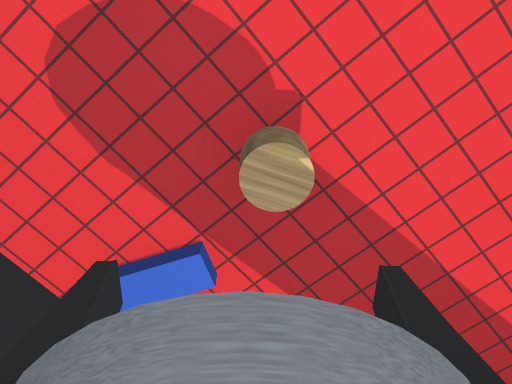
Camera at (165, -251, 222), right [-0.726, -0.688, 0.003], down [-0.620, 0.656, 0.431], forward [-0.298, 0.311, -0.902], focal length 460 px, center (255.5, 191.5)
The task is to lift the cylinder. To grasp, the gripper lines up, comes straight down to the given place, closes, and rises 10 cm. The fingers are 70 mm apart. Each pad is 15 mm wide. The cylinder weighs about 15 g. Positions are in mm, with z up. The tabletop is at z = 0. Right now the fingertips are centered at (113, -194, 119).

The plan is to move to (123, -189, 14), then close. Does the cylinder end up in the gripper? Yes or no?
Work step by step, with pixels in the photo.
Open fingertips: (156, 142) and (302, 145)
Their height above the table: 14 mm
Way in: a finger hits the cylinder at (306, 154).
Answer: No

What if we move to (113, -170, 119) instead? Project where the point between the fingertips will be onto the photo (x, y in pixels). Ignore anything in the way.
(192, 332)

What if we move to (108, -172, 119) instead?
(210, 337)
